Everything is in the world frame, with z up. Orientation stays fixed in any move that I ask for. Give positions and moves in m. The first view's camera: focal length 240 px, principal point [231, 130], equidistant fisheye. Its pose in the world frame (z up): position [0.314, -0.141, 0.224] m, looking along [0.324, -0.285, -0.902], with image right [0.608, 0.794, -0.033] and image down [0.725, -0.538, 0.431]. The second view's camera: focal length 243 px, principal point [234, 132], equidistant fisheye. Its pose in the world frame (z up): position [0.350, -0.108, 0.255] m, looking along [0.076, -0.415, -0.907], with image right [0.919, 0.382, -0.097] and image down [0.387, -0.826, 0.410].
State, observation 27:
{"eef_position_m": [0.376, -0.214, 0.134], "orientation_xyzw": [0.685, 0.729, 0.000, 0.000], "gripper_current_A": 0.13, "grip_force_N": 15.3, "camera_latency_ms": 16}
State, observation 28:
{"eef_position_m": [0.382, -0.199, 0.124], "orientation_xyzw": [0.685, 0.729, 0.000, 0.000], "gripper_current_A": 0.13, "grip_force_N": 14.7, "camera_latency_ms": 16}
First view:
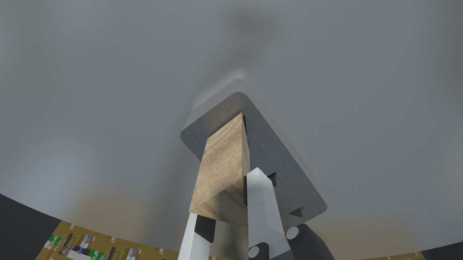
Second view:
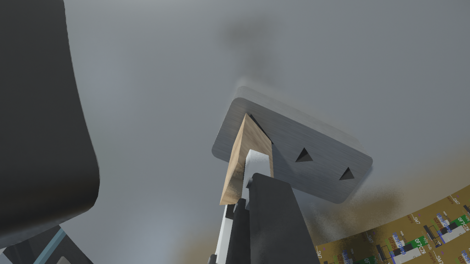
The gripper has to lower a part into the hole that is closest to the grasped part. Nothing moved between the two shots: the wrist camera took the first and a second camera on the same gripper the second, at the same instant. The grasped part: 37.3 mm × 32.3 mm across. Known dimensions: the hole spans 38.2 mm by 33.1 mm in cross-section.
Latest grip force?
14.7 N
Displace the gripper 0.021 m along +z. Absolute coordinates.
[0.382, -0.199, 0.145]
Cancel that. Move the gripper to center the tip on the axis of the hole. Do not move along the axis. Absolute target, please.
[0.386, -0.200, 0.124]
